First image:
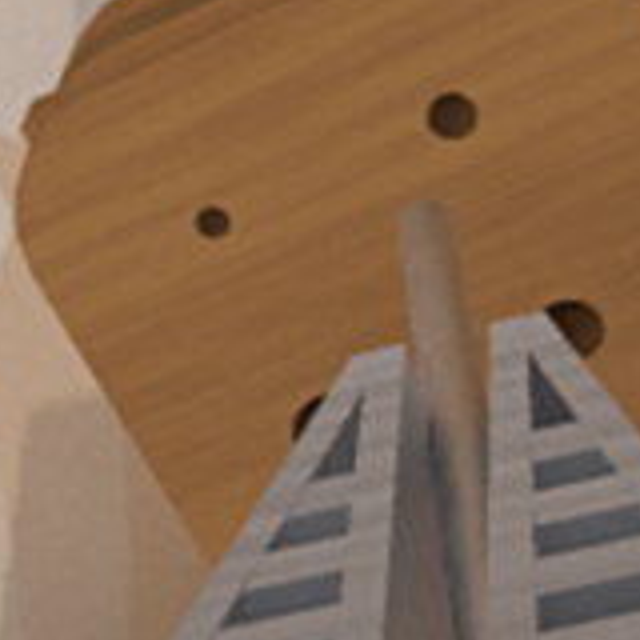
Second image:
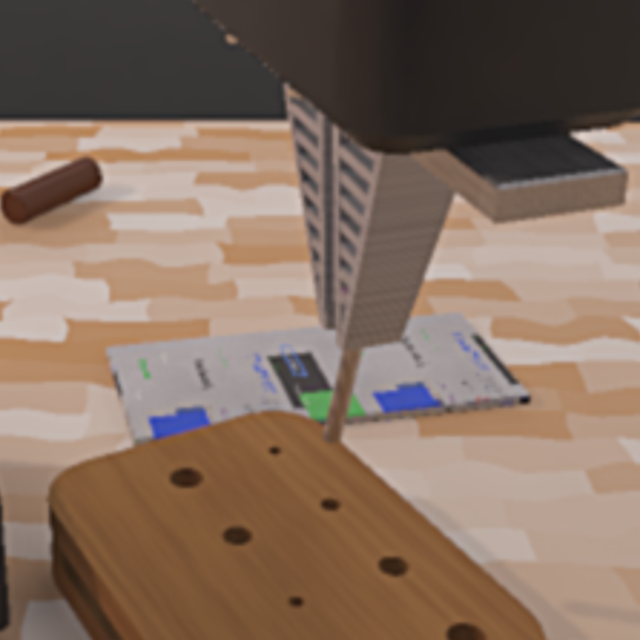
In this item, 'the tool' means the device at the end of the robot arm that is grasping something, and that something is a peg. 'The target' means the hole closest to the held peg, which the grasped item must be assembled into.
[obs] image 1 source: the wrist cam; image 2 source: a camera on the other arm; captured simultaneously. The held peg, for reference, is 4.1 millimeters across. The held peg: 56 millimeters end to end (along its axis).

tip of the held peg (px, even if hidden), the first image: (425,220)
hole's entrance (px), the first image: (452,116)
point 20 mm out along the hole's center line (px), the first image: (448,250)
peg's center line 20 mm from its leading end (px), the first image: (446,352)
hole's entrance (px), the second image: (330,504)
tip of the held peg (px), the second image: (331,439)
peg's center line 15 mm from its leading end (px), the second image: (344,383)
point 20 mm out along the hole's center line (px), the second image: (335,426)
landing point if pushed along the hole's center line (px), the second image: (328,499)
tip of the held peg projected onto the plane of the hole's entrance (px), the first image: (430,119)

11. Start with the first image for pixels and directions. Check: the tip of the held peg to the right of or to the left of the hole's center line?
left

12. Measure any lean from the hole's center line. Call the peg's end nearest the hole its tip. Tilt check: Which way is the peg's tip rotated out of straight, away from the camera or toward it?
The tip is rotated 7.3° away from the camera.

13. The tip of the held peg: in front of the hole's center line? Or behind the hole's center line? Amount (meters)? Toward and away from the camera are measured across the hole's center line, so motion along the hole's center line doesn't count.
0.0003 m behind

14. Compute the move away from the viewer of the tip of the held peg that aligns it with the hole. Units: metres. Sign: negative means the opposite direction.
-0.0003

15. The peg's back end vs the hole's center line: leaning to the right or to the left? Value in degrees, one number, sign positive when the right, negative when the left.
+5.6

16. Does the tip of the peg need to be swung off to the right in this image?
Yes.
